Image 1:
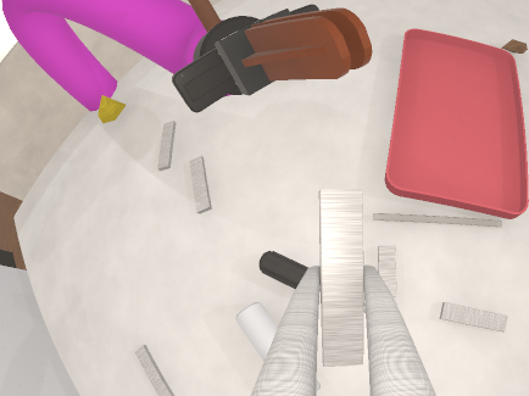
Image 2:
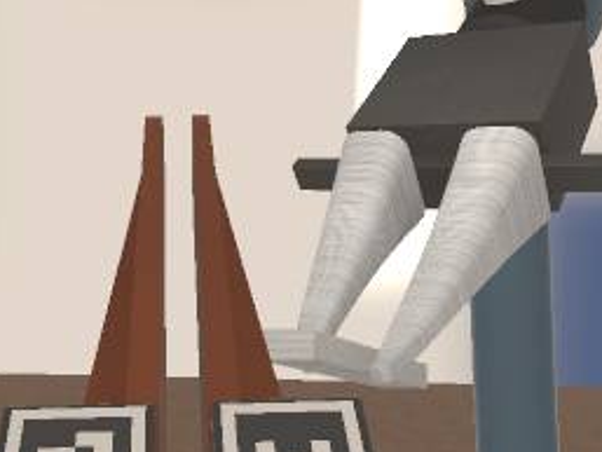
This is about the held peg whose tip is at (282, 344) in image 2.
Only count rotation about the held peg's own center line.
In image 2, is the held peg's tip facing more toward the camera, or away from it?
Toward
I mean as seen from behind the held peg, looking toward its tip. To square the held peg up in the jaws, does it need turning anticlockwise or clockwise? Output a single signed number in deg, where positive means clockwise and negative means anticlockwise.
-6
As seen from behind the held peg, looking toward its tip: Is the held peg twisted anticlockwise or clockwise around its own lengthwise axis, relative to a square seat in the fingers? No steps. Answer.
Clockwise
